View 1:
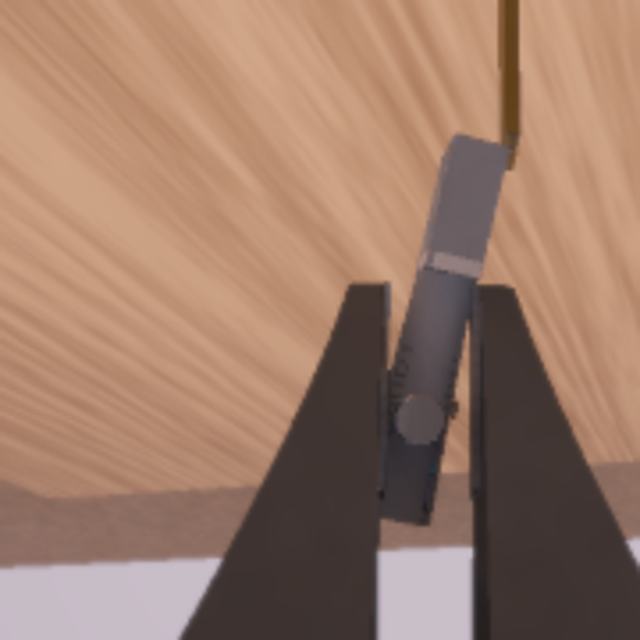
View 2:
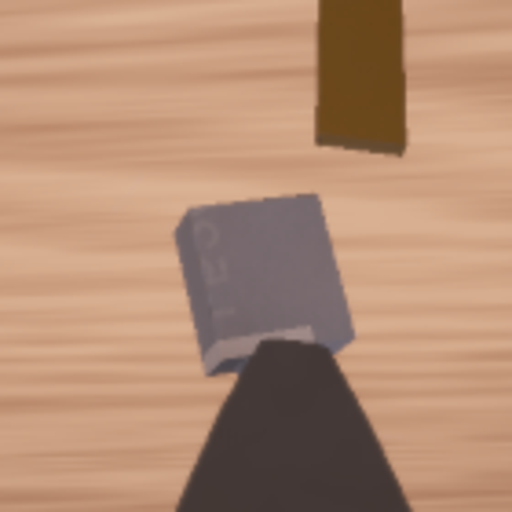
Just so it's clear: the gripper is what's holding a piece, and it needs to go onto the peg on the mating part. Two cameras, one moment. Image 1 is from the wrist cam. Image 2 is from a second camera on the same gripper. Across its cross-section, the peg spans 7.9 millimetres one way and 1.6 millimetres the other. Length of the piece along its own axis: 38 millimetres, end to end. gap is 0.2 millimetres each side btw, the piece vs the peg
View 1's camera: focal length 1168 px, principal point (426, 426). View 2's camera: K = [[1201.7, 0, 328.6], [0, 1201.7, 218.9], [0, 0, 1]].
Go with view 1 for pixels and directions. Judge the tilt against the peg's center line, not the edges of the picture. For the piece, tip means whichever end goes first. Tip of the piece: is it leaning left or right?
Right.

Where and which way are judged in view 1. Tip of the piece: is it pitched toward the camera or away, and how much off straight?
Toward, 17°

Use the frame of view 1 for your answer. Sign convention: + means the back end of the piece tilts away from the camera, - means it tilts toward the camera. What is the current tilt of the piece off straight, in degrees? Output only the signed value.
+17

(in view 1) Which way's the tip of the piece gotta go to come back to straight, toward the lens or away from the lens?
Away

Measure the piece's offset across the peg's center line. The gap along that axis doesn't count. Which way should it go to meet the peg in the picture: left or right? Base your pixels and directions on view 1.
Right

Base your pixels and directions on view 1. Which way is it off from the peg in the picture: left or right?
Left

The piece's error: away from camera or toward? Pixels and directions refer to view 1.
Toward the camera.

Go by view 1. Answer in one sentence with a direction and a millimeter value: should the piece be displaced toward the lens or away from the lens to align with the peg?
It should be displaced 9 mm away from the lens.
